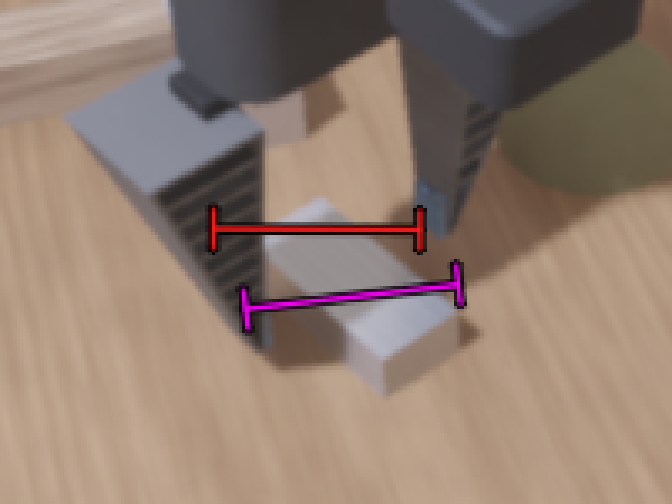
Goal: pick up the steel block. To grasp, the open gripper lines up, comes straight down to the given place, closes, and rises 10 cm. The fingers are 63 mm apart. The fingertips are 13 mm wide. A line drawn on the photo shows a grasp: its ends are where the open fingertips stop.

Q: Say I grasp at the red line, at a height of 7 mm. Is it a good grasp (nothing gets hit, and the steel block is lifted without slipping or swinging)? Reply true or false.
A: false
